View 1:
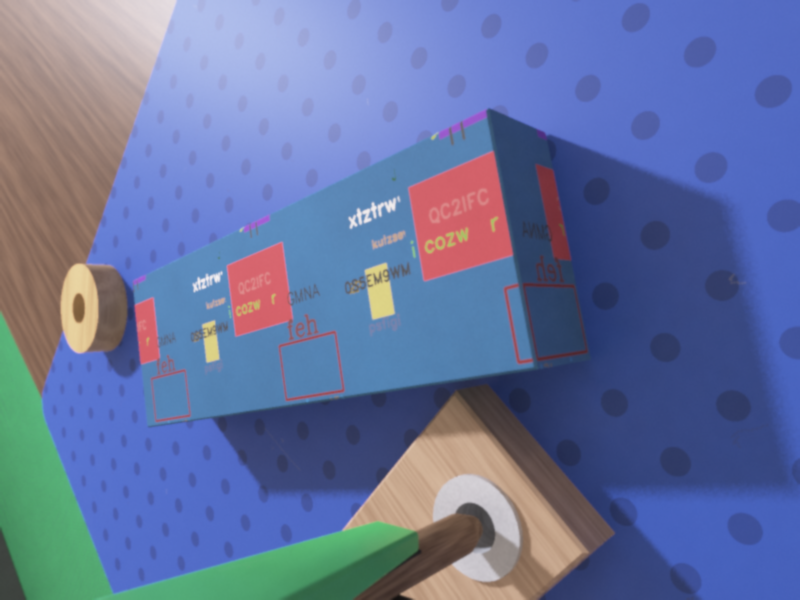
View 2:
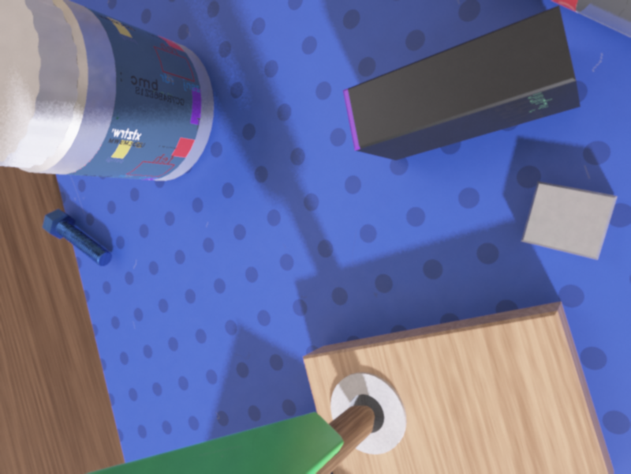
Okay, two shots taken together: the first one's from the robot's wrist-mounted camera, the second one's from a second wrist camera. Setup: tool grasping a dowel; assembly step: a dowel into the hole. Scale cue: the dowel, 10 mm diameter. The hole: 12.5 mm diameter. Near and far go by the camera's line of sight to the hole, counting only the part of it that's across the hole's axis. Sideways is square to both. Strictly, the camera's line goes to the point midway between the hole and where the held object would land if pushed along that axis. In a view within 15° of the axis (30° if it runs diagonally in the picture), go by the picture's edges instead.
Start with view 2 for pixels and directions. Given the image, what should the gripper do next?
It's lined up and straight, so guide it straight in.
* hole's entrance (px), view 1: [473, 527]
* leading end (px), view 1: [472, 527]
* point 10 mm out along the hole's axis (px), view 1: [450, 539]
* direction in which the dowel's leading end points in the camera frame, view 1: [0.65, -0.01, 0.76]
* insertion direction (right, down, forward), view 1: [0.65, 0.00, 0.76]
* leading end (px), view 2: [366, 414]
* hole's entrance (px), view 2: [366, 413]
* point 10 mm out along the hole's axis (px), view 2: [352, 425]
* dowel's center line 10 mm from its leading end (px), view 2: [352, 426]
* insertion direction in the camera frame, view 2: [0.50, -0.05, 0.86]
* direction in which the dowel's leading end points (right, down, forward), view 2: [0.50, -0.04, 0.86]
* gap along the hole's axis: 0 mm
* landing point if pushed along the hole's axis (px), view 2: [366, 414]
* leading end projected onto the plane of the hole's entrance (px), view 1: [473, 527]
